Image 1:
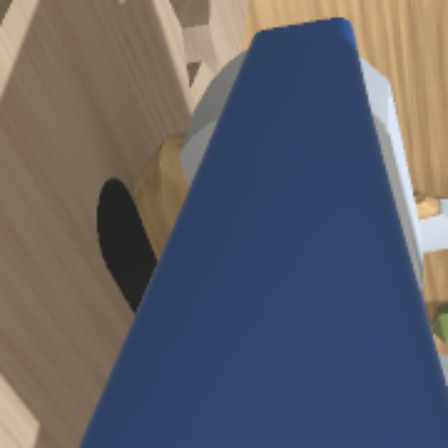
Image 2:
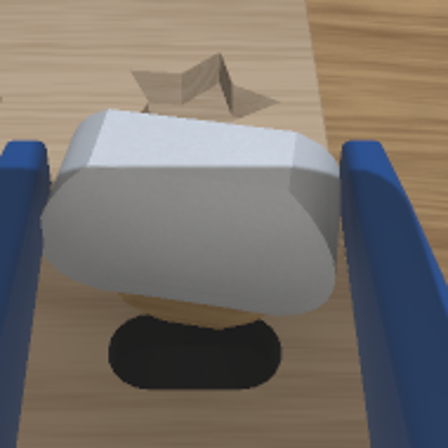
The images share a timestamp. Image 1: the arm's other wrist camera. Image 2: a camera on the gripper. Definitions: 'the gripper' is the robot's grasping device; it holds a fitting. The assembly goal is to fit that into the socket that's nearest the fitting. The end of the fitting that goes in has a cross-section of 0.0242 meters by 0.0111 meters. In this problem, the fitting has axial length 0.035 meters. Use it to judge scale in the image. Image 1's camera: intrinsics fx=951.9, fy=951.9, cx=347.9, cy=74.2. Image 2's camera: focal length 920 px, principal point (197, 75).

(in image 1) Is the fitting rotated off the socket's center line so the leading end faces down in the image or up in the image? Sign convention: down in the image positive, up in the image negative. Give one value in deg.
0

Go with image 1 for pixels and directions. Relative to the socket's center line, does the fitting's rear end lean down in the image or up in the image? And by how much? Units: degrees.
0 degrees

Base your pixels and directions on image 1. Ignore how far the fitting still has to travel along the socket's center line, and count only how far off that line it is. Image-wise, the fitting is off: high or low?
High

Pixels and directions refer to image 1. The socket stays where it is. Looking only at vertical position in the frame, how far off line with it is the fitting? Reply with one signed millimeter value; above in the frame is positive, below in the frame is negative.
+5.2 mm

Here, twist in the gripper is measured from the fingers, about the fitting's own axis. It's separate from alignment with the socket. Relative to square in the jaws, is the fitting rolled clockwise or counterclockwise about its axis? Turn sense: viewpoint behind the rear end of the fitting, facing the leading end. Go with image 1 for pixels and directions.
Clockwise

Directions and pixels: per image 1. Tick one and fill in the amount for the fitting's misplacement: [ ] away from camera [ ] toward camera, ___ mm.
Away from camera, 4.7 mm

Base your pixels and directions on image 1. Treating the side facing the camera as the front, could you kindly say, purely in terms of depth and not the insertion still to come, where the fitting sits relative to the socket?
Behind it

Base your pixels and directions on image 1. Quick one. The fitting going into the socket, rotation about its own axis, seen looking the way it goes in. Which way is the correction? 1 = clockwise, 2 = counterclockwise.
2

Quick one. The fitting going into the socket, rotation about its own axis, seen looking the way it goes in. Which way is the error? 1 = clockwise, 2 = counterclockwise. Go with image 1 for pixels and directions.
1

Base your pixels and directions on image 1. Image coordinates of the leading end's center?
(152, 219)

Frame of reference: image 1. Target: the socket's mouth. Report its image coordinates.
(136, 261)

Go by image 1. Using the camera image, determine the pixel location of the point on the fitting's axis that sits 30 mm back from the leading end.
(368, 190)

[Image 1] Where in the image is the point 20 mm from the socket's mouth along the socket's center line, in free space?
(284, 241)

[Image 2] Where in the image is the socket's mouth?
(194, 350)

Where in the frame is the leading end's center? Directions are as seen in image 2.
(194, 307)

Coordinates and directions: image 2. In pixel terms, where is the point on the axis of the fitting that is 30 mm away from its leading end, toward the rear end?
(194, 174)

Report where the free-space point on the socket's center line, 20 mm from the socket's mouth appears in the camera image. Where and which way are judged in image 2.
(194, 266)

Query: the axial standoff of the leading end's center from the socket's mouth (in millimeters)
1.0 mm

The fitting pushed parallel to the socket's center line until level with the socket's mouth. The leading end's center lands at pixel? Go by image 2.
(194, 311)

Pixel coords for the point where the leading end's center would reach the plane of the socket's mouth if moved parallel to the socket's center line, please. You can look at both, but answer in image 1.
(145, 220)
